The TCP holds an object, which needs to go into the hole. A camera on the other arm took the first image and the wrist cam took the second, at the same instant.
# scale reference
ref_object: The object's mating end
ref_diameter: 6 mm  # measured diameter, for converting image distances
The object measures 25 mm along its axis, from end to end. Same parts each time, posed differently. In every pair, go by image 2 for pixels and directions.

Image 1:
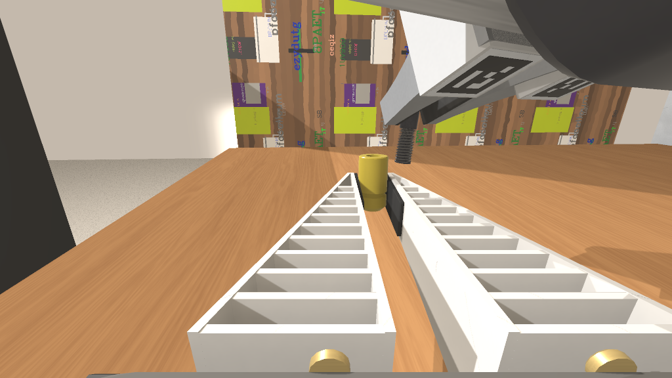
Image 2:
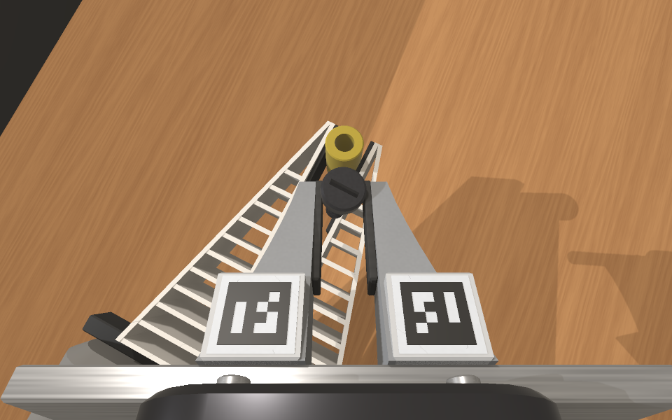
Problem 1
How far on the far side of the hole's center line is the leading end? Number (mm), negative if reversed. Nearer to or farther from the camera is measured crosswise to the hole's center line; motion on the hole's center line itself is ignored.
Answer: -23

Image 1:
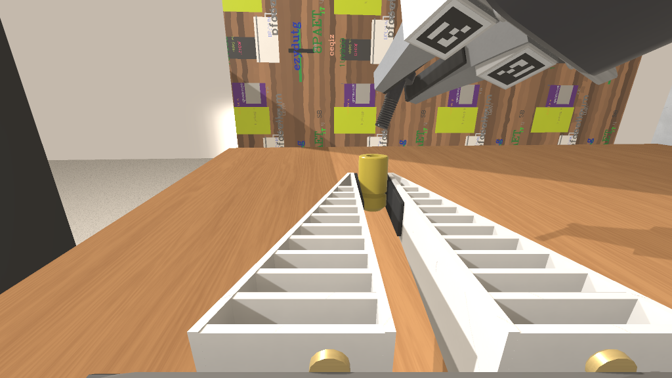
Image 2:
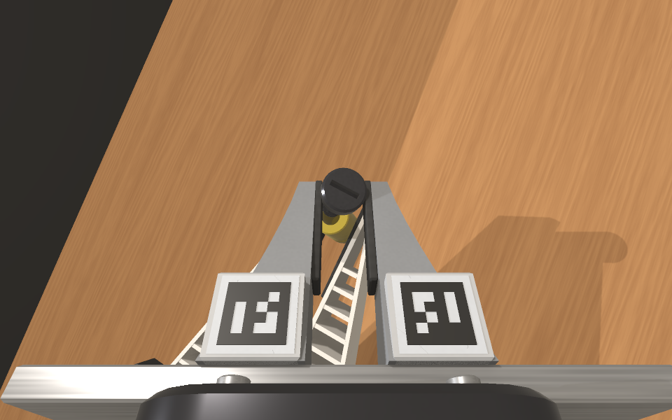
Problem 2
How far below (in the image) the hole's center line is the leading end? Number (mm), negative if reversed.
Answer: 0

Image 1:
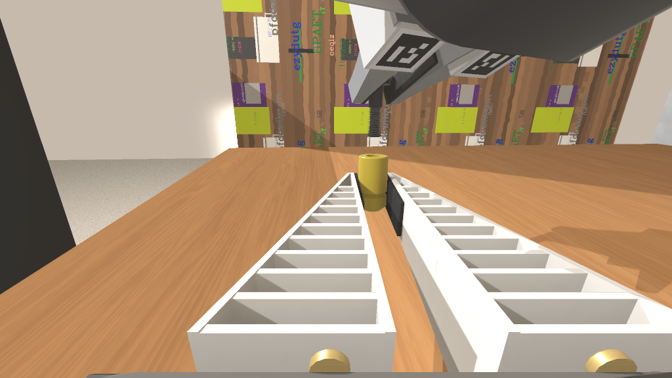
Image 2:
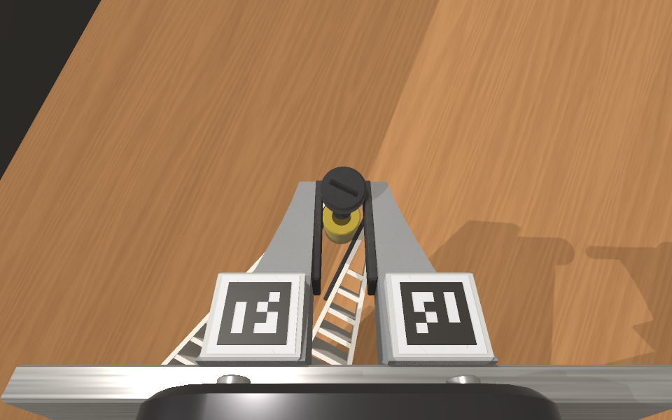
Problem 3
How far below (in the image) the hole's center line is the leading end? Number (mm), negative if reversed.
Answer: 0
